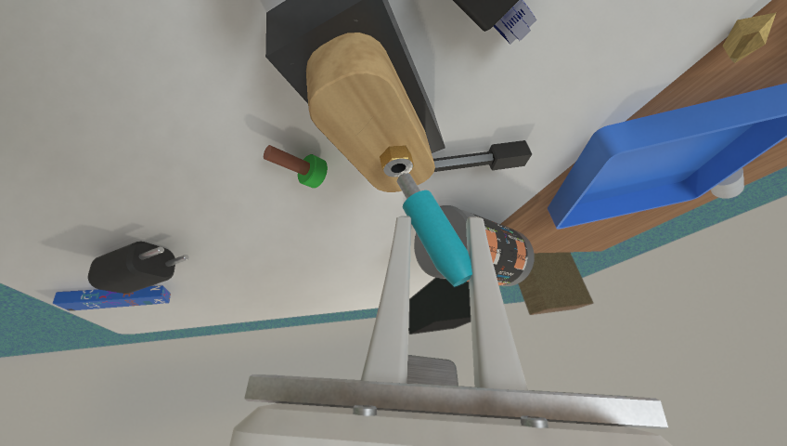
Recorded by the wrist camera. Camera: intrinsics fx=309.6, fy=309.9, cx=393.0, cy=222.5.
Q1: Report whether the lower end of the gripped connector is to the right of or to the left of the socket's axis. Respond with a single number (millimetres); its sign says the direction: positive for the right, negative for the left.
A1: +0.9
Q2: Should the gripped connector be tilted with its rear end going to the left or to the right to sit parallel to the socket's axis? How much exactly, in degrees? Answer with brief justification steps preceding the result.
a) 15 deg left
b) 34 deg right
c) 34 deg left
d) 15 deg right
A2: Leading end at [402, 176]
30 mm back along its center line: [444, 247]
If it were straight, that would be at [420, 254]
The difference has a component of 25.2 px to the right
At about 3.21 px/mm, that's 25.2 / 3.21 = 7.9 mm
Its rear end leans asin(7.9 / 30) = 15° that way, so its leading end points to the left
Final answer: a
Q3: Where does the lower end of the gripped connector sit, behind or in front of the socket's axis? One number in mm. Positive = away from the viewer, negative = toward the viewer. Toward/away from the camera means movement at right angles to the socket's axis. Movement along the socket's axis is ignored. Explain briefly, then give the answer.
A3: Leading end at [402, 176], socket at [398, 168]
Gap along the axis ≈ 8.3 mm
Pushed straight in, it lands at [398, 158]
Its miss has a component of 9.2 px toward the viewer
Scale that way ≈ 1.64 px/mm
Offset = 9.2 / 1.64 = 5.6 mm
Final answer: -5.6
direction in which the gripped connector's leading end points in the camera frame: [-0.42, -0.80, 0.42]
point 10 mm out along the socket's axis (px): [403, 189]
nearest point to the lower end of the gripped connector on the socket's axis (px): [402, 186]
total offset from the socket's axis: 5.7 mm
